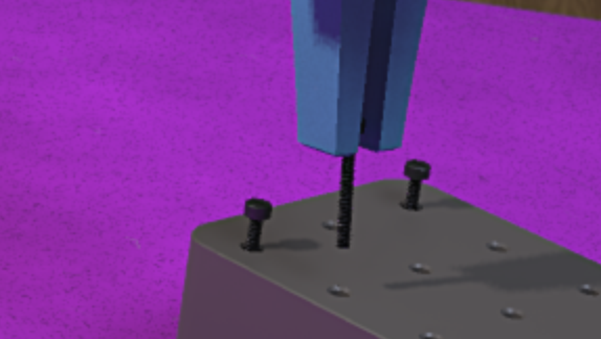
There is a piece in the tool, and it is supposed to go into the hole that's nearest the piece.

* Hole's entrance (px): (339, 291)
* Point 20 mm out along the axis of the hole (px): (354, 199)
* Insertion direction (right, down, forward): [-0.12, 0.93, 0.34]
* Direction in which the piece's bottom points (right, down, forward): [-0.04, 0.97, 0.22]
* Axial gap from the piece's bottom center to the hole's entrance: 9 mm
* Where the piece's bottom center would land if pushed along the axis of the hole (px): (336, 288)

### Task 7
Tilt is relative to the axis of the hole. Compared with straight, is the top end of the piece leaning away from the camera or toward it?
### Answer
Away

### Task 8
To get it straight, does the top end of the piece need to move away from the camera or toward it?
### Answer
Toward

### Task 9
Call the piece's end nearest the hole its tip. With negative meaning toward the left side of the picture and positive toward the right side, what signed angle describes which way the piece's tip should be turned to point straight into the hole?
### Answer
-5°

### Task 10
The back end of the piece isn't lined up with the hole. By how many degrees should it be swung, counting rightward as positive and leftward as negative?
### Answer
+5°
